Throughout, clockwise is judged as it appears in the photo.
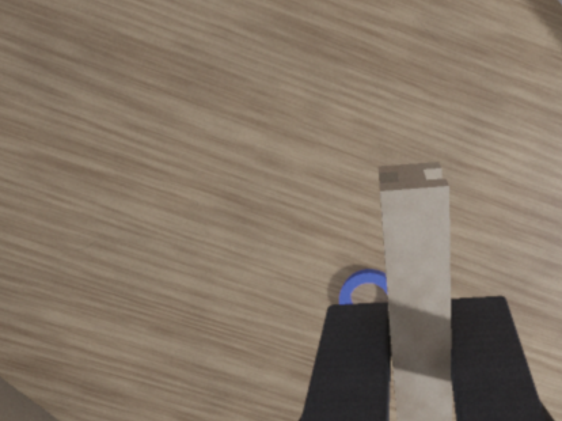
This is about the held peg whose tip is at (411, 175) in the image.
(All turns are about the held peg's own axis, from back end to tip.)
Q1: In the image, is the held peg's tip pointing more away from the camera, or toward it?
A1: toward
